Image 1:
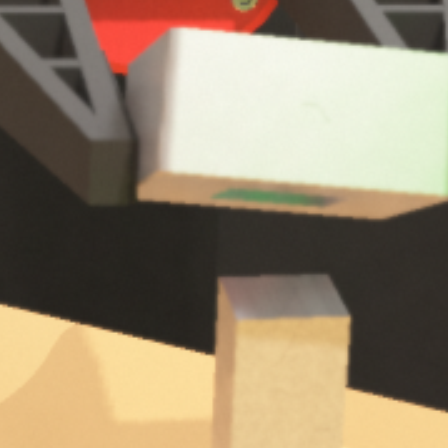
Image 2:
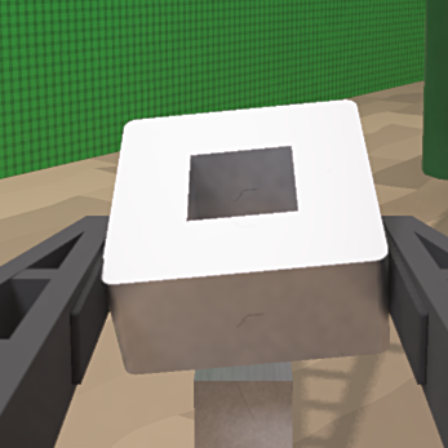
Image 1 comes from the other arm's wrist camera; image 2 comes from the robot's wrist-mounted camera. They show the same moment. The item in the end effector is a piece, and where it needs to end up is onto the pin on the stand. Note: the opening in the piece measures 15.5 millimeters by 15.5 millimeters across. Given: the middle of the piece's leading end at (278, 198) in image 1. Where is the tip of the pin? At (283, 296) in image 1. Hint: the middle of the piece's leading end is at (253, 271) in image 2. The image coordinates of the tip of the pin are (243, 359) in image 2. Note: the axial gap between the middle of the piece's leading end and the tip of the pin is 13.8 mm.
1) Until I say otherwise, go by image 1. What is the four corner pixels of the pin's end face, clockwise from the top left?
(219, 277), (327, 274), (350, 316), (237, 320)

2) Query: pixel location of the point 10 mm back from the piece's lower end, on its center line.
(284, 119)

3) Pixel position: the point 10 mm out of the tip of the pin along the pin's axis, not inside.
(287, 223)

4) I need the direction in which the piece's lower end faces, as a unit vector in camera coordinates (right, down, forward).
[-0.06, 0.97, -0.22]

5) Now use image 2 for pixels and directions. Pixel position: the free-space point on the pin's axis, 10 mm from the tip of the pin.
(243, 297)

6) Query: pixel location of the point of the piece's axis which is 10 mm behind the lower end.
(246, 221)

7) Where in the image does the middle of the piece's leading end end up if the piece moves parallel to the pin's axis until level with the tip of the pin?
(253, 356)

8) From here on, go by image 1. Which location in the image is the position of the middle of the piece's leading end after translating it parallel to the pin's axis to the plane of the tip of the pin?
(273, 300)

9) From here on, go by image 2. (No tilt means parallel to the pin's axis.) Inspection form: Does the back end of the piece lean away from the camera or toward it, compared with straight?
The back end leans 24° toward the camera.

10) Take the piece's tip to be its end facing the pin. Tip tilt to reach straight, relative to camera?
24° toward the camera.

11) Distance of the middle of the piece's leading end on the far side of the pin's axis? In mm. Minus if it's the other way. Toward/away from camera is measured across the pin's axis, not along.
1.0

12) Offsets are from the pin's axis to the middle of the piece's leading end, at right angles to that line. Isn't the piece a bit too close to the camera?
No

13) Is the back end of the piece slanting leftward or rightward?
It slants leftward.

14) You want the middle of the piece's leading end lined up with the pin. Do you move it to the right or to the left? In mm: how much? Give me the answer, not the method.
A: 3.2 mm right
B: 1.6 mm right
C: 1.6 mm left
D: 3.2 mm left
C

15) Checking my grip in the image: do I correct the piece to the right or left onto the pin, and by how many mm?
Left, 1.6 mm

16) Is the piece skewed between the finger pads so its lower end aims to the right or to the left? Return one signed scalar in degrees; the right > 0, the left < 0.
6
